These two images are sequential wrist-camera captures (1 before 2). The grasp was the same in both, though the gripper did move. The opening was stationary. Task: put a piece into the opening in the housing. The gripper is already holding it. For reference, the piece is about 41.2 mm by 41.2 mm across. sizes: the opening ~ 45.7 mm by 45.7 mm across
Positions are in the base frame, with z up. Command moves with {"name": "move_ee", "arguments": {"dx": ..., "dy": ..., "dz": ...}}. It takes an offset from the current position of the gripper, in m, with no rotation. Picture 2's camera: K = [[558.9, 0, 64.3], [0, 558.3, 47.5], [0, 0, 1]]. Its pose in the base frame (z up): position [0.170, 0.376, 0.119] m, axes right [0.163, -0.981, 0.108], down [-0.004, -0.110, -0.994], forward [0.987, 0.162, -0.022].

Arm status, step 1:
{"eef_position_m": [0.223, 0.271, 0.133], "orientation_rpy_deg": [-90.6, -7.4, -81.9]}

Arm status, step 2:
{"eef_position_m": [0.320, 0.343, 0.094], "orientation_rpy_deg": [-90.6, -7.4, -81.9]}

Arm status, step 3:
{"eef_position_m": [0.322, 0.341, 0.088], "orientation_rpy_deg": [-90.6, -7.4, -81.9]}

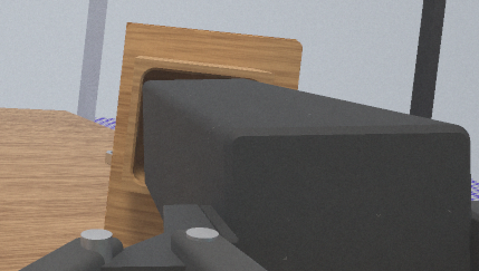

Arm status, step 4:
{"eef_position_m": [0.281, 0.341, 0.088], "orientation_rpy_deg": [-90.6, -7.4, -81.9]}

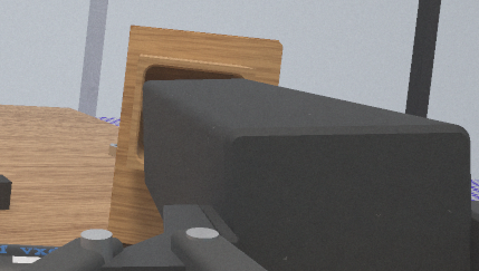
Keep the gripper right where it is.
{"name": "move_ee", "arguments": {"dx": 0.000, "dy": 0.000, "dz": 0.000}}
